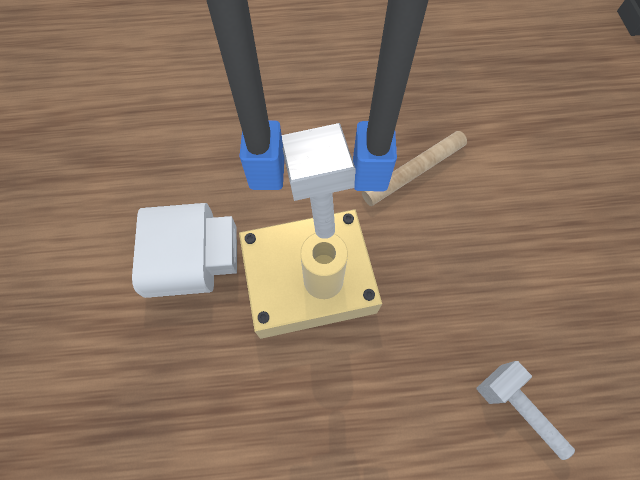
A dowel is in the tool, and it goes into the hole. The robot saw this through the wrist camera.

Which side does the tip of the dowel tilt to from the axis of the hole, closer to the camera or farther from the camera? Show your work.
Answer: If it were straight, the dowel would be seen about 24° from end-on
It's seen about 32° from end-on
Its upper end leans 32 - 24 = 8° farther from the camera, so its tip points closer to the camera
Answer: closer
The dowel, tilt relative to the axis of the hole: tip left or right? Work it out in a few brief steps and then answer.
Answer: Tip at [325, 230]
30 mm back along its center line: [319, 181]
If it were straight, that would be at [326, 192]
The difference has a component of 6.9 px left
At about 3.1 px/mm, that's 6.9 / 3.1 = 2.2 mm
Its upper end leans asin(2.2 / 30) = 4° that way, so its tip points right
Answer: right
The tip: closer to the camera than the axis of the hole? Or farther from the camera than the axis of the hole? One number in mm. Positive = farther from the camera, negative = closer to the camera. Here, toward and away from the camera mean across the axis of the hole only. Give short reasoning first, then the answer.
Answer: Tip at [325, 230], hole at [324, 252]
Gap along the axis ≈ 19.1 mm
Pushed straight in, it lands at [324, 248]
Its miss has a component of 4.3 px farther from the camera
Scale that way ≈ 2.19 px/mm
Offset = 4.3 / 2.19 = 2.0 mm
Answer: 2.0
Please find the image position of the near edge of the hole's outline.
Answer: [323, 264]
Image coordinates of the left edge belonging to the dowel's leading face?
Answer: [315, 230]
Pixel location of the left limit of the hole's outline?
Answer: [312, 252]
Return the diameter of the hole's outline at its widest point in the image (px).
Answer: 24 px
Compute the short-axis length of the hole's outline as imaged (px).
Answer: 22 px
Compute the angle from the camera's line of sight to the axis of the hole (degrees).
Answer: 21°
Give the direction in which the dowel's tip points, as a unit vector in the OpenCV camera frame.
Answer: [0.09, 0.52, 0.85]
